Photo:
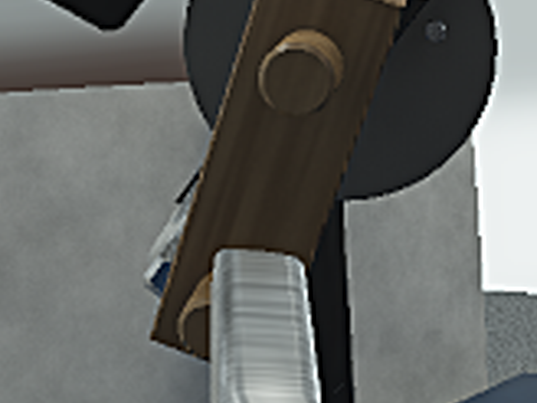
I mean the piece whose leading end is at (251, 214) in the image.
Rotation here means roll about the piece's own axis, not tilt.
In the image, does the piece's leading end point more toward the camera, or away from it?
Toward

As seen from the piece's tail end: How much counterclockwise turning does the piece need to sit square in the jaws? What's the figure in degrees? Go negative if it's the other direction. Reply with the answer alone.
18
